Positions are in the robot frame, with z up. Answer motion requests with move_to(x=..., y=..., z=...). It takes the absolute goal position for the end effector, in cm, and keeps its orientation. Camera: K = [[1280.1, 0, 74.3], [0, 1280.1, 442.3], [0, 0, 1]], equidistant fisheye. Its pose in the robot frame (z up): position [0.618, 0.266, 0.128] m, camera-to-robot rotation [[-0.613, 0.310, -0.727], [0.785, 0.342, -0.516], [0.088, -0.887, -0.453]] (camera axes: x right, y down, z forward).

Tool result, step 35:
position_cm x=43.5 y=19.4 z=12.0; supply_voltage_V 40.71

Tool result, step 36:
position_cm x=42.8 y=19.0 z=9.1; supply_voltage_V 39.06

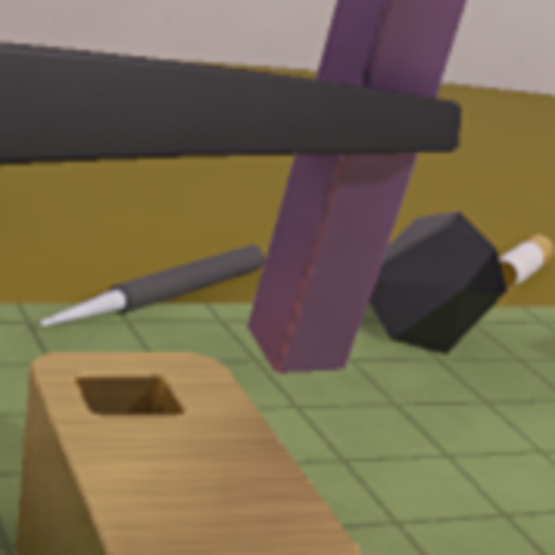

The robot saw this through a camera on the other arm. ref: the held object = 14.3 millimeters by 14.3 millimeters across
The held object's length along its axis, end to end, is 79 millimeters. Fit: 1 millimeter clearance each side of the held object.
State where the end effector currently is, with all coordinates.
x=42.8 y=19.0 z=9.1
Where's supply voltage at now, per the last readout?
39.06 V
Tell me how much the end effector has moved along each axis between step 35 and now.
x=-0.7 y=-0.4 z=-2.9
